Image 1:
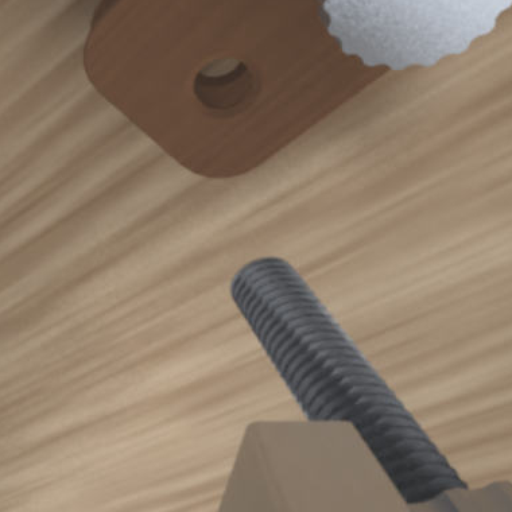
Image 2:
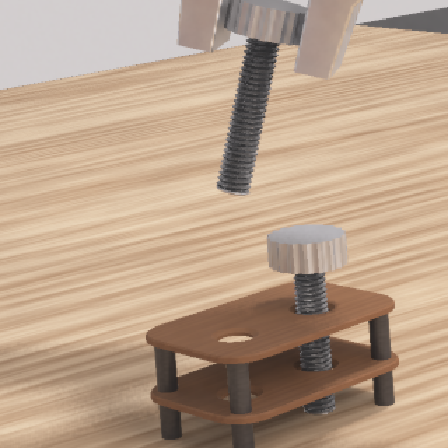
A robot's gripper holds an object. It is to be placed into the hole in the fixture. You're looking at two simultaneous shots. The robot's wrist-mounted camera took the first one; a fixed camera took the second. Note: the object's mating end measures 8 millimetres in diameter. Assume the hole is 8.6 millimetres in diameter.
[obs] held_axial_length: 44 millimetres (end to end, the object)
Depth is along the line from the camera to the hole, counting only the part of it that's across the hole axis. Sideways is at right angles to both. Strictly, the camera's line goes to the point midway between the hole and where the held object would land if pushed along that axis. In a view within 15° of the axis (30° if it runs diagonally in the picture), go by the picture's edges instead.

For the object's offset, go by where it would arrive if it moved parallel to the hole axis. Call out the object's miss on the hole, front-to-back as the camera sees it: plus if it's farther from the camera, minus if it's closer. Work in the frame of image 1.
+11.3 mm
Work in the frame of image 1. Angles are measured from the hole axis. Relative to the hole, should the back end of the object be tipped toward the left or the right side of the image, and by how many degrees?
Toward the left side, 15 degrees
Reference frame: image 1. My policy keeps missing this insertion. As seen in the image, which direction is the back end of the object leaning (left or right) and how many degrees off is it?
Right, 15 degrees
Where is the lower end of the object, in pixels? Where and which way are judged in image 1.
(261, 281)
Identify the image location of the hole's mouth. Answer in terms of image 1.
(222, 86)
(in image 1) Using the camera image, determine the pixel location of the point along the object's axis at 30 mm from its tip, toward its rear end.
(409, 491)
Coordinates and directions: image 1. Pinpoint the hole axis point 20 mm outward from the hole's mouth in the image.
(234, 141)
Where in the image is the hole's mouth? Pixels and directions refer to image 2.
(234, 334)
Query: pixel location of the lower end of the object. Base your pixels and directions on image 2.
(232, 190)
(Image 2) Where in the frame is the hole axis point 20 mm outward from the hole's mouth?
(228, 251)
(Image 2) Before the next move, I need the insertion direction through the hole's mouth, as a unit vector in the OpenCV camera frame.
[0.08, 0.99, 0.09]
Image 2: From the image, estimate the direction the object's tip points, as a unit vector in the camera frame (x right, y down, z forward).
[-0.19, 0.97, 0.12]
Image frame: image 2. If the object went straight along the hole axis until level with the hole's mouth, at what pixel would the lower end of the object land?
(245, 348)
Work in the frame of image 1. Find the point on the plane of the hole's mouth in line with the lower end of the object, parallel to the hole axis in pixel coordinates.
(234, 149)
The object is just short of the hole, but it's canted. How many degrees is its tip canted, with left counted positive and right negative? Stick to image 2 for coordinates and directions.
+16°
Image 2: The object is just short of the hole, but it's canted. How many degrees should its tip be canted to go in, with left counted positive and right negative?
-16°
